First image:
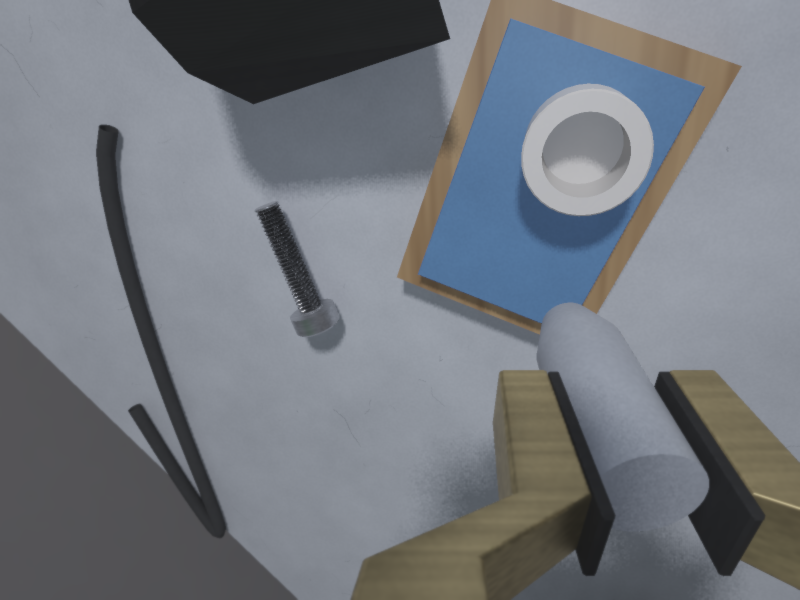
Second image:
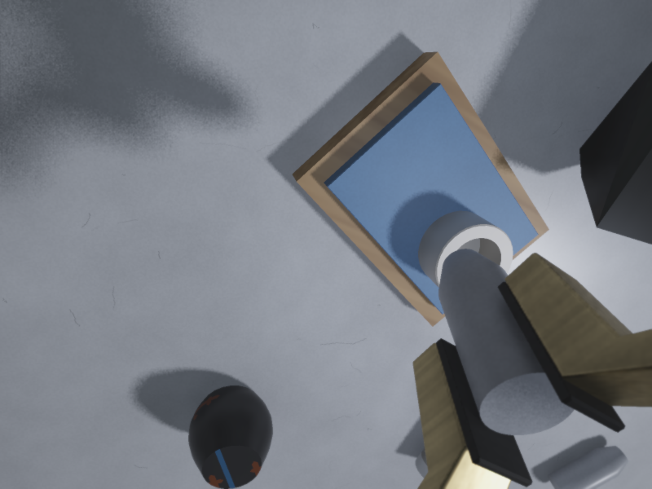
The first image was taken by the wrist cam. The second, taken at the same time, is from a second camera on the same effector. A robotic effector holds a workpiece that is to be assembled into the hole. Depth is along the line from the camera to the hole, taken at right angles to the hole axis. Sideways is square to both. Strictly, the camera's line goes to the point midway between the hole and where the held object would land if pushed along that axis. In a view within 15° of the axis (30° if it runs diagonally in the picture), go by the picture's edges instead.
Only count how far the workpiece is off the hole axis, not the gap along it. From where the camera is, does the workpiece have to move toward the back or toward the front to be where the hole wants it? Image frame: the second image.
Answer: back
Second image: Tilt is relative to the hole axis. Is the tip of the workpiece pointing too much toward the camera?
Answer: No
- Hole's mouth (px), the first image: (585, 156)
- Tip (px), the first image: (566, 323)
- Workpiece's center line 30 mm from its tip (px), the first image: (622, 442)
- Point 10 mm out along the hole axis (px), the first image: (588, 166)
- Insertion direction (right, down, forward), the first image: [0.25, -0.43, 0.87]
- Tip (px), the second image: (462, 265)
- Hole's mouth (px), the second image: (475, 264)
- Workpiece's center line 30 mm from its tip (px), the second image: (508, 363)
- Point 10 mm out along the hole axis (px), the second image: (493, 278)
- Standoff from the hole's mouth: 27.4 mm
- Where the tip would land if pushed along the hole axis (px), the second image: (415, 225)
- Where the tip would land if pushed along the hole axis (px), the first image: (562, 268)
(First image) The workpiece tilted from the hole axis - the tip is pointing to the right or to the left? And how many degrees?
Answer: Left, 12 degrees
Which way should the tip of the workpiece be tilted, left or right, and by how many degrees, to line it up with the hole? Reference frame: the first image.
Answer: Right, 12 degrees
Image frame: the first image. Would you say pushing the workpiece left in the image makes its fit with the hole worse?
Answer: Yes
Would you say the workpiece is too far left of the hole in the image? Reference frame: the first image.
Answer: Yes
